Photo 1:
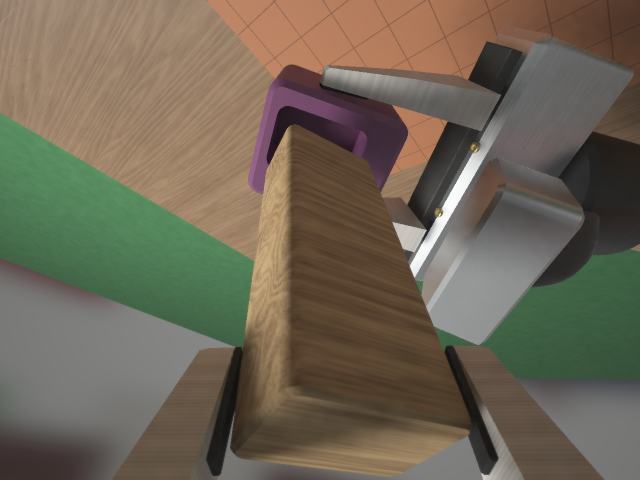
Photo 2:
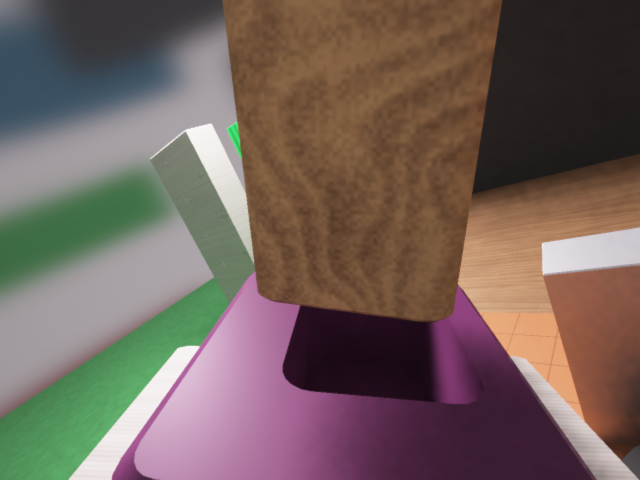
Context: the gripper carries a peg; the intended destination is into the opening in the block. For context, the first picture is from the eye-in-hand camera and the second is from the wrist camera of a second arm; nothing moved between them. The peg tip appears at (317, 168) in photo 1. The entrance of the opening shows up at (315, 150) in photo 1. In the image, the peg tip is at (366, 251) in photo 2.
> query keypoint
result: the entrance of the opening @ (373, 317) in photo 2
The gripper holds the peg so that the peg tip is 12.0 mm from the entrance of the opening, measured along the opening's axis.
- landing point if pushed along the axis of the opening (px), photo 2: (360, 322)
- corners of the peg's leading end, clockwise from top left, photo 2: (324, 214), (434, 221), (446, 325), (259, 299)

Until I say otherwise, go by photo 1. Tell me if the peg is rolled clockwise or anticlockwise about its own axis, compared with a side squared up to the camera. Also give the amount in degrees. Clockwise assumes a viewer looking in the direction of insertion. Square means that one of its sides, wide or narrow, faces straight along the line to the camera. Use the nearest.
clockwise, 35°
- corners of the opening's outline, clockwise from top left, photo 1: (280, 102), (371, 134), (346, 192), (264, 165)
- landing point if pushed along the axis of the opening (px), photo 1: (318, 156)
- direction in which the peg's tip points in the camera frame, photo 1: [-0.06, -0.62, 0.78]

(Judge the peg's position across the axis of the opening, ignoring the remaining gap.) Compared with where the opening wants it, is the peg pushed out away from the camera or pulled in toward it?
Pushed out

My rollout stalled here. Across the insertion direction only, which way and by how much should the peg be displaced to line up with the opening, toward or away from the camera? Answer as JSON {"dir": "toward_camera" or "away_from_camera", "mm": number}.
{"dir": "toward_camera", "mm": 2}

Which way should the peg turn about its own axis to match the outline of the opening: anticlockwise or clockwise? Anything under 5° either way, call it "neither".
anticlockwise

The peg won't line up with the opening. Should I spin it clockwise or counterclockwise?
Spin it 10° counterclockwise.
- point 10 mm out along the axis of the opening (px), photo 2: (378, 261)

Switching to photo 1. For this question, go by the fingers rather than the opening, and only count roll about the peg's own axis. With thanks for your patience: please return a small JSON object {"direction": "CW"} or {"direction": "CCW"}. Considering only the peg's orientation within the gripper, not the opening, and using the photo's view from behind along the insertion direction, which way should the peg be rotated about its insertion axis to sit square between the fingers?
{"direction": "CCW"}

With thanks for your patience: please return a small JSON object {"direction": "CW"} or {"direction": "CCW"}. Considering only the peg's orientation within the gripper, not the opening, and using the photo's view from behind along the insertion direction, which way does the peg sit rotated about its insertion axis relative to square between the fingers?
{"direction": "CW"}
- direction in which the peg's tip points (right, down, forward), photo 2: [0.03, 0.92, 0.40]

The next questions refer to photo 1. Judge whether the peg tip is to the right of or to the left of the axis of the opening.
right

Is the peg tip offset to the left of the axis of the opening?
no

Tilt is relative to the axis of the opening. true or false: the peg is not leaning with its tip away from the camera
true

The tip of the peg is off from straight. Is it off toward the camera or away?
toward
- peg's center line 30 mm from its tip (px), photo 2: (372, 13)
